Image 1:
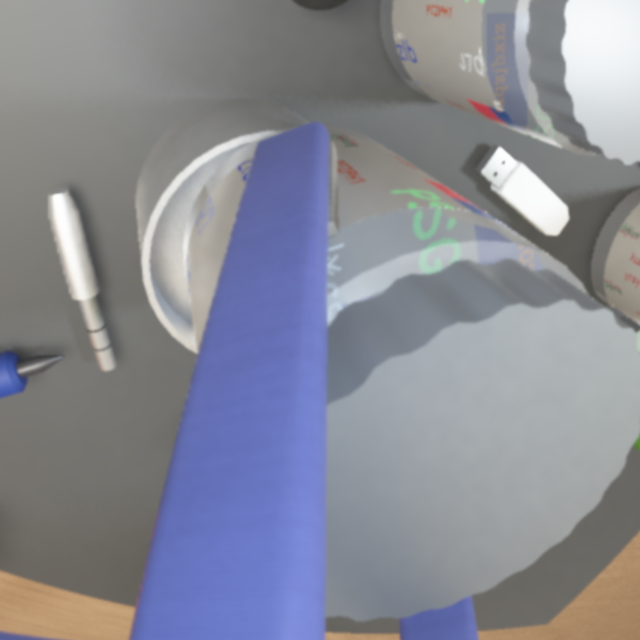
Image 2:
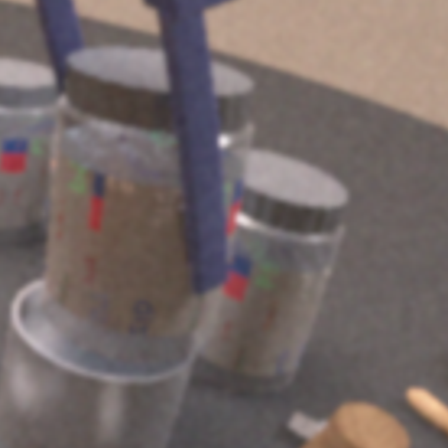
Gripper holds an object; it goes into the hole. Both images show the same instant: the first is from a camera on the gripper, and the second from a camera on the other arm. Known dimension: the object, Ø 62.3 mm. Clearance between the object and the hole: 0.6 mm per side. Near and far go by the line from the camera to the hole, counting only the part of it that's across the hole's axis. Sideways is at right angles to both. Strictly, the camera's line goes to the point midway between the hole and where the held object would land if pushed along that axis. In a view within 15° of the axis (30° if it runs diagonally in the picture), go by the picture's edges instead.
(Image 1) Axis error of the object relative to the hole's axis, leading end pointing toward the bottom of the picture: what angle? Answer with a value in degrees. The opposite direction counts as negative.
0.6
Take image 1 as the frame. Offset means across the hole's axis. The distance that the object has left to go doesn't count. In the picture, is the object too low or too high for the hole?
It's too high in the picture.
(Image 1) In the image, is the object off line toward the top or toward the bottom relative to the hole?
Toward the top
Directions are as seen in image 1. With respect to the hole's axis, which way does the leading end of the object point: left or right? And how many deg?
3.1° right
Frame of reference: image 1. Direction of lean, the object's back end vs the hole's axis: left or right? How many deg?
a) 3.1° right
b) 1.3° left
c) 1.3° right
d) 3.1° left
d
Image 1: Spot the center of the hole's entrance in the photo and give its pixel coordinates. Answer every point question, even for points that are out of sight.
(275, 259)
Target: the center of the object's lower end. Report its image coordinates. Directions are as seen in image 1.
(307, 244)
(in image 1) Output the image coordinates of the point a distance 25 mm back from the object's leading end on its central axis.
(337, 289)
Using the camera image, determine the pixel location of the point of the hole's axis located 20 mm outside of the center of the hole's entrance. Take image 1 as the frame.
(298, 296)
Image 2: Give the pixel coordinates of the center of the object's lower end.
(127, 315)
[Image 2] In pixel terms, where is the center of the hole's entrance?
(106, 323)
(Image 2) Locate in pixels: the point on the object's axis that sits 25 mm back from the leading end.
(138, 250)
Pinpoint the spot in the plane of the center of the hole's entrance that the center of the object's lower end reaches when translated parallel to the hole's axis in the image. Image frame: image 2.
(126, 319)
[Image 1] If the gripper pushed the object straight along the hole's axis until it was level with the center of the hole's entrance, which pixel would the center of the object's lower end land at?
(305, 242)
